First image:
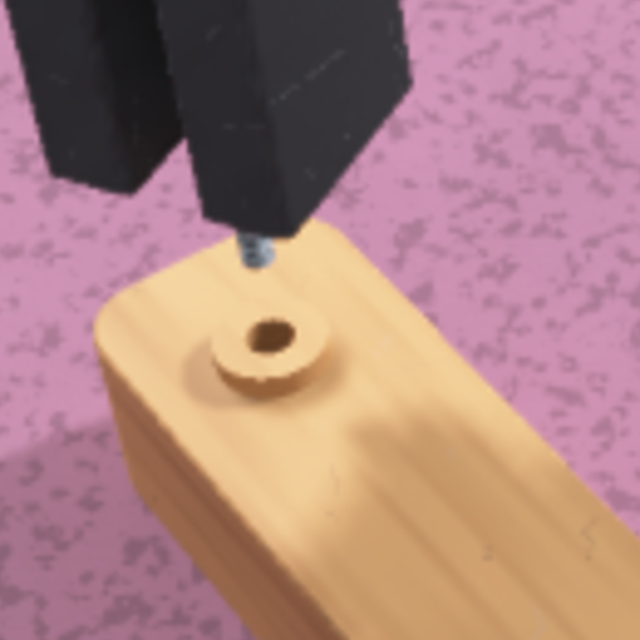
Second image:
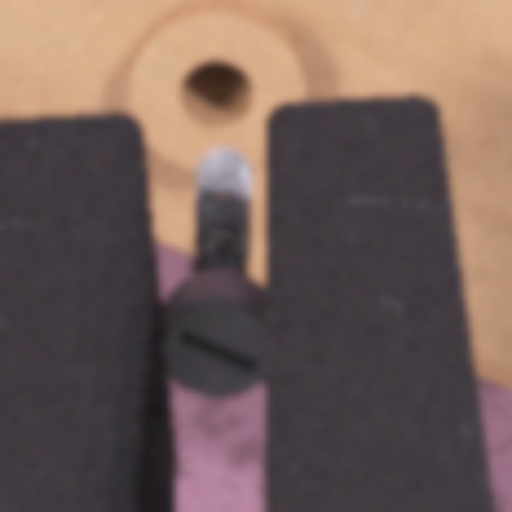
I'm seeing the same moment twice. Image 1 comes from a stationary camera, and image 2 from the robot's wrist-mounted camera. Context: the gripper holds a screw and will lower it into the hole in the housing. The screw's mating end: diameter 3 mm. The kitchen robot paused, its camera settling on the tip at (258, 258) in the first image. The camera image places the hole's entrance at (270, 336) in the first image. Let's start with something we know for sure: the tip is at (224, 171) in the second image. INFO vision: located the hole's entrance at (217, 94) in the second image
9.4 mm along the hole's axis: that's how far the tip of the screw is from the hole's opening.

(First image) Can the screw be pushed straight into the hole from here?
Yes. It's lined up and straight, so guide it straight in.
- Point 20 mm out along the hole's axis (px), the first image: (233, 159)
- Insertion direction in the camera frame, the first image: [0.02, 0.72, 0.69]
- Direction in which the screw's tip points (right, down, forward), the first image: [0.02, 0.72, 0.69]
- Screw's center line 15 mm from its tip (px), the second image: (220, 309)
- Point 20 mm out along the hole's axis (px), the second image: (209, 263)
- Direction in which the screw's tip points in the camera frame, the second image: [-0.04, -0.48, 0.88]
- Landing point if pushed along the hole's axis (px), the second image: (226, 96)
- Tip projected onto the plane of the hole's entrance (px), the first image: (274, 339)
